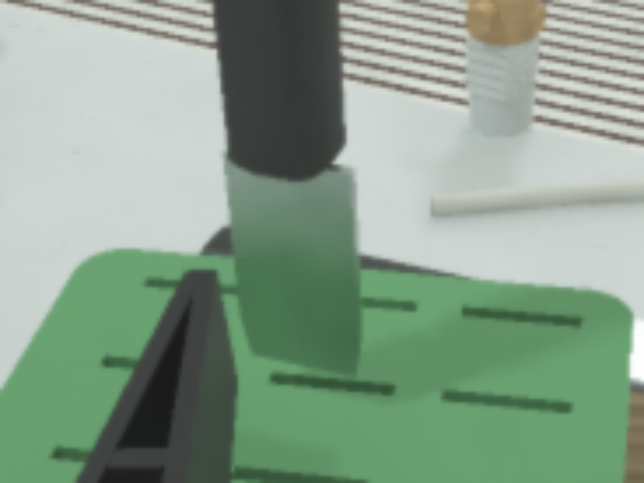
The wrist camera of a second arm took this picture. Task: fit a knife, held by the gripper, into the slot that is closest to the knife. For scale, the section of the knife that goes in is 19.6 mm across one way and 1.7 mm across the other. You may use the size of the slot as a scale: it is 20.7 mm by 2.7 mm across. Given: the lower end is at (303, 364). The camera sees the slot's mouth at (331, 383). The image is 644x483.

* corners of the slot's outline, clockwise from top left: (271, 372), (395, 384), (392, 395), (267, 383)
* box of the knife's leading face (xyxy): [251, 351, 356, 377]
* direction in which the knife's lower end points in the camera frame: [0.01, 0.82, 0.58]
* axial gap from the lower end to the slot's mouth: 8.1 mm
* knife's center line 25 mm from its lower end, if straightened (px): (294, 231)
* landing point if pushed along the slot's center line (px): (306, 403)
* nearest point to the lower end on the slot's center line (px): (329, 344)
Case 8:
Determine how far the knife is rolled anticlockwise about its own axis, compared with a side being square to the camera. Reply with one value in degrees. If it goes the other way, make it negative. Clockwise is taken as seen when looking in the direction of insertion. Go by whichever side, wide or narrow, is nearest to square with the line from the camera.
-26
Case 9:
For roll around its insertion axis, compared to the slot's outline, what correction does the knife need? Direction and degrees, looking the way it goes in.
Counterclockwise 10°
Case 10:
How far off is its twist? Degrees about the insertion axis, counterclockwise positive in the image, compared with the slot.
-10
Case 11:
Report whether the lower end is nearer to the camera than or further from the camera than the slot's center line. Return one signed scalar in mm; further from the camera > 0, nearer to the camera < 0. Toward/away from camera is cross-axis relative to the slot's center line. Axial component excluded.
-4.4
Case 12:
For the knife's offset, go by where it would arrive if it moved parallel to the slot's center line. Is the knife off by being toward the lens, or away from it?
Toward the lens, 4.4 mm.
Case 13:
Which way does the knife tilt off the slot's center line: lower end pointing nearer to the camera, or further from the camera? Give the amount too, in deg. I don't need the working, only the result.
further, 1°
